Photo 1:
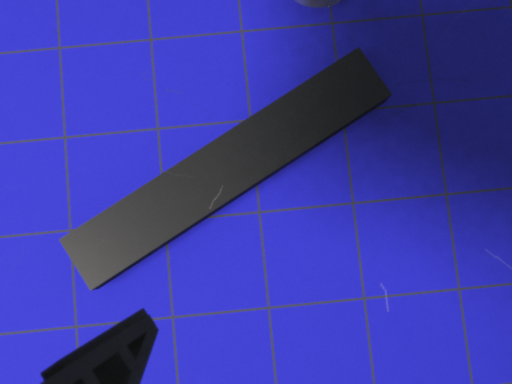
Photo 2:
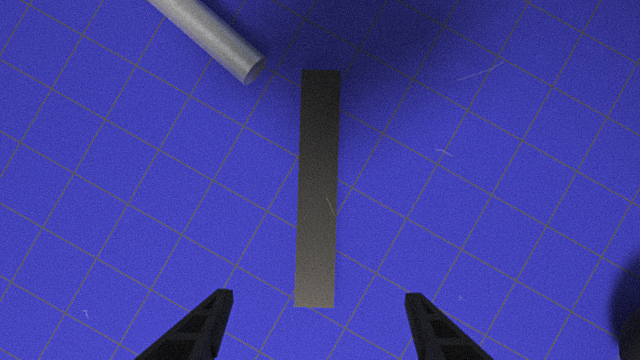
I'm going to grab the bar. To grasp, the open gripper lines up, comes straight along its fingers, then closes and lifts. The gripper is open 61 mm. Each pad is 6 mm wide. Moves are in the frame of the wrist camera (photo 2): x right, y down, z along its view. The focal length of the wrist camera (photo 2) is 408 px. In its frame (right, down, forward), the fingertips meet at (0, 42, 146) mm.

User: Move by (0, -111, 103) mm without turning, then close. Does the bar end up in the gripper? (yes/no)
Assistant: no

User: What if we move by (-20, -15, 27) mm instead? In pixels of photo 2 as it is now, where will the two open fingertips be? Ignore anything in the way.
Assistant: (199, 242) and (343, 245)

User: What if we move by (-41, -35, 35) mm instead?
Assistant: (157, 193) and (295, 195)

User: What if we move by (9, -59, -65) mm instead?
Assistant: (208, 89) and (517, 95)

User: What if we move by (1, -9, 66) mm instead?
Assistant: (262, 241) and (380, 243)

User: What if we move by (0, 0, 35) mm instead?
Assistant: (250, 272) and (388, 275)

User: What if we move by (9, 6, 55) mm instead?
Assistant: (276, 275) and (400, 278)
